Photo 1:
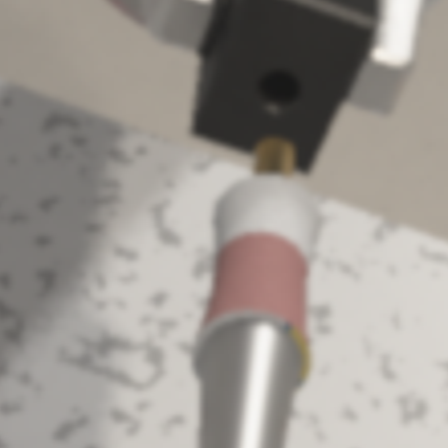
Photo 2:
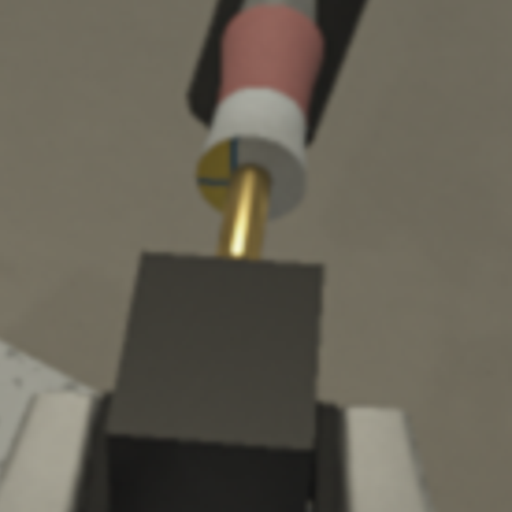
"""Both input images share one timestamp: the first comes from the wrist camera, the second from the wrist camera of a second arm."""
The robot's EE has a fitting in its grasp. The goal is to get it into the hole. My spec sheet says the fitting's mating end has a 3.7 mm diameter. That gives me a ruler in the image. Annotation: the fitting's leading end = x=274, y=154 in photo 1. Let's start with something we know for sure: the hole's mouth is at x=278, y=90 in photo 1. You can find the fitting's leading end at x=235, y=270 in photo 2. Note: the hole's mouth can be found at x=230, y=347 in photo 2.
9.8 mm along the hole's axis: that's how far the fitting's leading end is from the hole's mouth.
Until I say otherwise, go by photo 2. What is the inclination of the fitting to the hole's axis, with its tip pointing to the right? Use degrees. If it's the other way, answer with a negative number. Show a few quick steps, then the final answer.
Tip at x=235, y=270
30 mm back along its center line: x=271, y=58
If it were straight, that would be at x=262, y=56
The difference has a component of 8.6 px to the right
At about 10.51 px/mm, that's 8.6 / 10.51 = 0.8 mm
Its back end leans asin(0.8 / 30) = 2° that way, so its tip points to the left
=> -2
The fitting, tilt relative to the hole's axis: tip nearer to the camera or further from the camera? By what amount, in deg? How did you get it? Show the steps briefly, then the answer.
Tip at x=235, y=270
30 mm back along its center line: x=271, y=58
If it were straight, that would be at x=262, y=56
The difference has a component of 1.8 px further from the camera
At about 8.73 px/mm, that's 1.8 / 8.73 = 0.2 mm
Its back end leans asin(0.2 / 30) = 0° that way
=> 0°
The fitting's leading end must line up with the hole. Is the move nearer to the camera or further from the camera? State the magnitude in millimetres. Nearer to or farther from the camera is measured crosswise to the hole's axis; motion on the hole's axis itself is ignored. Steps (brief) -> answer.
Photo 2: tip at x=235, y=270, hole at x=230, y=347
Photo 1: tip at x=274, y=154, hole at x=278, y=90
Let g be the gap along the axis, d the offset away from photo 2's camera, and s the offset to the right in photo 2
s ≈ -0.3 mm
In photo 2 it looks 6.2 mm out along the axis: 0.72 g - 0.69 d = 6.2
In photo 1 it looks 5.8 mm out along the axis: 0.47 g + 0.86 d - 0.22 s = 5.8
Solving: g = 9.8 mm, d = 1.3 mm
=> 1.3 mm nearer
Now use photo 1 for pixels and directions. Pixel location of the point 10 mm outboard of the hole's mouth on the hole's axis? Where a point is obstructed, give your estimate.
x=275, y=143
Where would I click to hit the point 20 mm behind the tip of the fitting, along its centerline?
x=260, y=276
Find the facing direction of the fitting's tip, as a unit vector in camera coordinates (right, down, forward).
[0.11, -0.70, 0.71]
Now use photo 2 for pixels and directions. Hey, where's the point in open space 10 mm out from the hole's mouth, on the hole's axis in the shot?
x=241, y=257
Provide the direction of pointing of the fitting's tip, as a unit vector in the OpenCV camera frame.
[-0.13, 0.68, -0.72]
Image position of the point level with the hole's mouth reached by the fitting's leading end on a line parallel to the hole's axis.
x=224, y=358
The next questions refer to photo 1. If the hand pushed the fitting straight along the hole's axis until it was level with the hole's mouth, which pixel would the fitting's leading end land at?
x=277, y=103
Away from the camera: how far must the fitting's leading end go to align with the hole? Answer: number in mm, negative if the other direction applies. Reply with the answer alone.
-1.3
